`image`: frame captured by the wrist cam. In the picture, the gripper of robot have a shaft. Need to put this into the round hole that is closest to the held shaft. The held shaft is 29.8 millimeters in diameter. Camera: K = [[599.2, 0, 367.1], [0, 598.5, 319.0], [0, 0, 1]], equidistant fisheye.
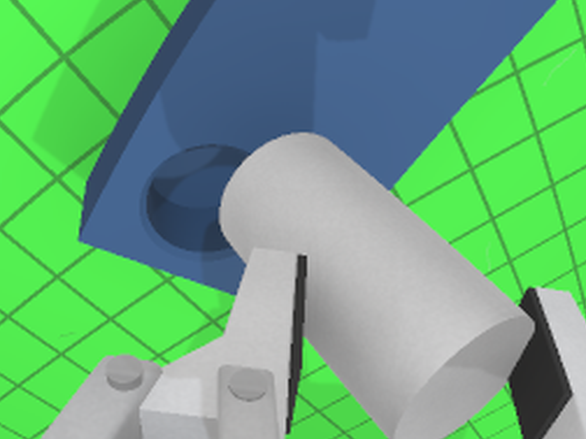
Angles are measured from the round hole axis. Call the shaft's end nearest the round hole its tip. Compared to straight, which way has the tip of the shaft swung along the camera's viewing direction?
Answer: Toward the camera

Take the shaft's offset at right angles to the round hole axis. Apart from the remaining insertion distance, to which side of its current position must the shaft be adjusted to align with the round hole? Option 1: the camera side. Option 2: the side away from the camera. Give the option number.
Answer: 2

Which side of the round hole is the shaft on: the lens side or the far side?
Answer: the lens side

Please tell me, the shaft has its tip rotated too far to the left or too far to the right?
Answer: Too far to the left.

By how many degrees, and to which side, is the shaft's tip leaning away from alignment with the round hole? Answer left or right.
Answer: 19 degrees, left

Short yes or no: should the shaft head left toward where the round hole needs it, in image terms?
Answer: Yes
